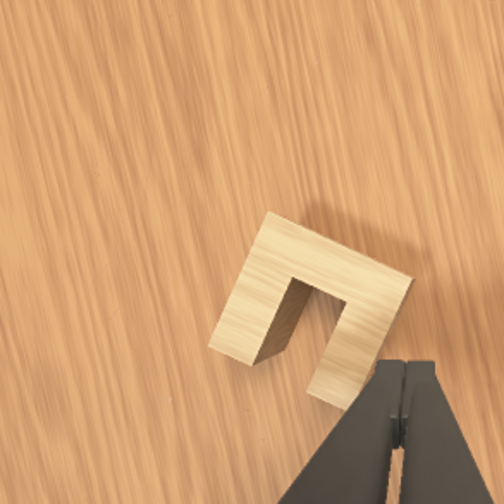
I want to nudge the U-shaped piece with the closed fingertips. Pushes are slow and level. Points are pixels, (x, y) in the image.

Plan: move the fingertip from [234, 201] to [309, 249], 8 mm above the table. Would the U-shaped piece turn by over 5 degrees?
Yes
